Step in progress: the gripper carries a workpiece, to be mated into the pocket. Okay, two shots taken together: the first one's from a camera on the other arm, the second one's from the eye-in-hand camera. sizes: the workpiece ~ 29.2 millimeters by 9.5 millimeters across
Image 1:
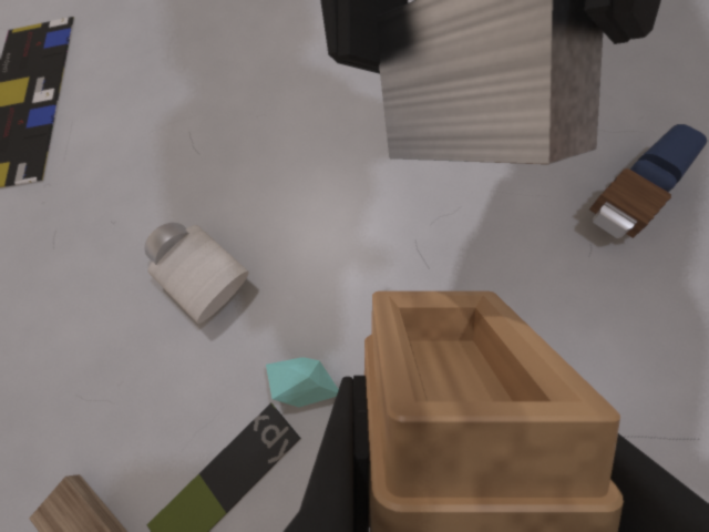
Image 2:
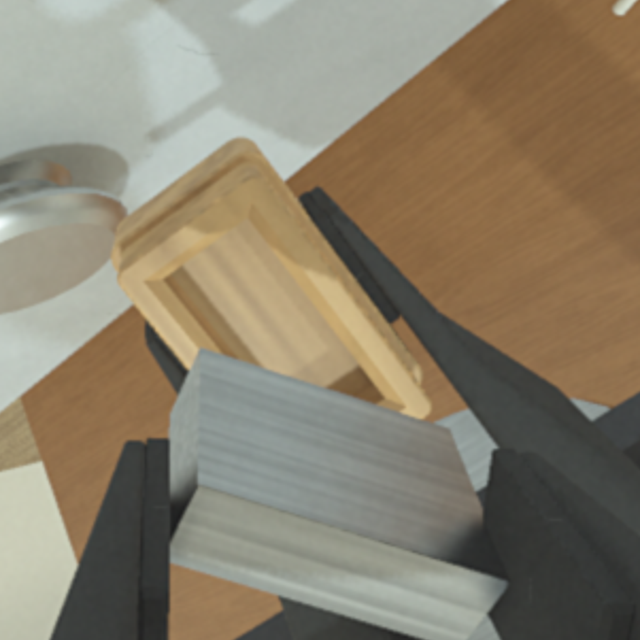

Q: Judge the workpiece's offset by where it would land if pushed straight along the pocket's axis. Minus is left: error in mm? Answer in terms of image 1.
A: 1.0 mm
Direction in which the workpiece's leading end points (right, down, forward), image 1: [0.14, 0.93, 0.35]
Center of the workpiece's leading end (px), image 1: (477, 155)
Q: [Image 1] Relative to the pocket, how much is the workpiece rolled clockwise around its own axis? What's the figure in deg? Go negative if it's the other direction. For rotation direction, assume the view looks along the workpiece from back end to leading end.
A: -33.0
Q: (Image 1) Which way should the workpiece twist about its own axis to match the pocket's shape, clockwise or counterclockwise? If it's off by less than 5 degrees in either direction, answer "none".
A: Clockwise
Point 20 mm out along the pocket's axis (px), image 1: (466, 203)
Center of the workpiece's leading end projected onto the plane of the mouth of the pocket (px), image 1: (465, 328)
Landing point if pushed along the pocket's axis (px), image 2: (278, 328)
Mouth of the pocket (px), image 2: (277, 345)
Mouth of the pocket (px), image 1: (458, 333)
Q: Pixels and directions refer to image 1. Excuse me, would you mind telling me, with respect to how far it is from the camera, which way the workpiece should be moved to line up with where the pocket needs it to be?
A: Nearer the camera
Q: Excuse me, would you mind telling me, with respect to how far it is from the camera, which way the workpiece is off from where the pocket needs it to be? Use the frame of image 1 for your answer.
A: Too far from the camera
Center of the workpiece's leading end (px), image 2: (308, 420)
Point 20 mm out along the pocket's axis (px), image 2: (298, 412)
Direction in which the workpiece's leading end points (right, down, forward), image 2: [0.06, -0.43, 0.90]
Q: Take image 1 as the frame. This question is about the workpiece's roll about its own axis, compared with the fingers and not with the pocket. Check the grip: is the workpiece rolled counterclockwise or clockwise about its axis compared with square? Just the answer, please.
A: Clockwise
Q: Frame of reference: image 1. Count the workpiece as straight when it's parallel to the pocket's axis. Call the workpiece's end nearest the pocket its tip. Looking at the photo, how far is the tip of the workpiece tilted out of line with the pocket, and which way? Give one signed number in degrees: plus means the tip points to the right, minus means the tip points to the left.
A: 6.0°
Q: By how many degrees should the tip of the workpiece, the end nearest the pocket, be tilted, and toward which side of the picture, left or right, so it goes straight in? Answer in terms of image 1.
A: 6.0° to the left
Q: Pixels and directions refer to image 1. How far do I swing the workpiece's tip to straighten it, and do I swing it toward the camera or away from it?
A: 8.3°, toward the camera
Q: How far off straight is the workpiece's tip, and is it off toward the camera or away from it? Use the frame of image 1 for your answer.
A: 8.3°, away from the camera
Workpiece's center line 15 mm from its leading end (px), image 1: (472, 39)
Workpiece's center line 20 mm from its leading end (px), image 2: (333, 563)
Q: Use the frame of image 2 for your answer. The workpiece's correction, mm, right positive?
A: -0.8 mm
